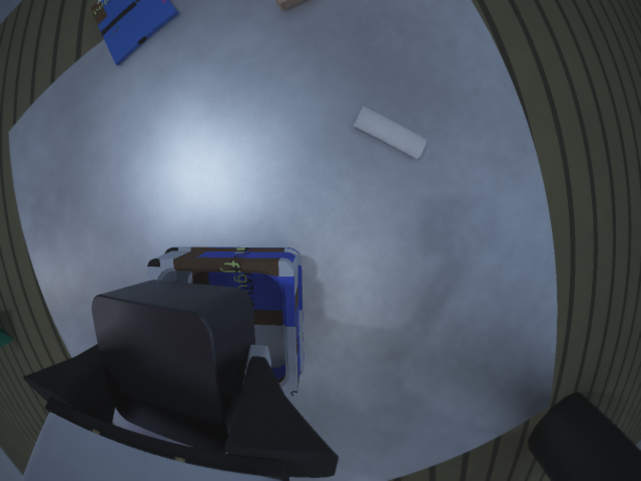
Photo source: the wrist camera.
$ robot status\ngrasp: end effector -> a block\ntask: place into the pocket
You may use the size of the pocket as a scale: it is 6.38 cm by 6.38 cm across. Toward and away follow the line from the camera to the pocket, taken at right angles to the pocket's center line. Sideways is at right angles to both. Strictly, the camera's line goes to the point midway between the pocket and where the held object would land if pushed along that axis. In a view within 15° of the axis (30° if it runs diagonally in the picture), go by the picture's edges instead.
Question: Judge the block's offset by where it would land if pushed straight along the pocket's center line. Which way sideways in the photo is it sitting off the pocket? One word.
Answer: left
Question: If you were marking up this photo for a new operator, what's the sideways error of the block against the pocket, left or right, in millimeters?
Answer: Left, 5.6 mm
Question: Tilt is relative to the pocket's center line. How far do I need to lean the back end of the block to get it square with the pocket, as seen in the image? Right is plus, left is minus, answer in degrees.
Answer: 10°
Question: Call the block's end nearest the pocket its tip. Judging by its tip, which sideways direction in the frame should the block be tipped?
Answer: Left
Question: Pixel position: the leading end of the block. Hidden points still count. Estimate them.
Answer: [197, 345]
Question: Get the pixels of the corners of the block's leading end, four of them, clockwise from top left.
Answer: [144, 279], [251, 289], [260, 407], [160, 384]
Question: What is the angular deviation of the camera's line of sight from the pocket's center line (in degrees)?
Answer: 34
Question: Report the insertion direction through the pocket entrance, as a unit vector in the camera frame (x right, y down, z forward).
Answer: [0.00, -0.16, 0.99]
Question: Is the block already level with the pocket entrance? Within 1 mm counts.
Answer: no
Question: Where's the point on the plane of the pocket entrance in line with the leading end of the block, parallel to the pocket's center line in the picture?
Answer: [209, 330]
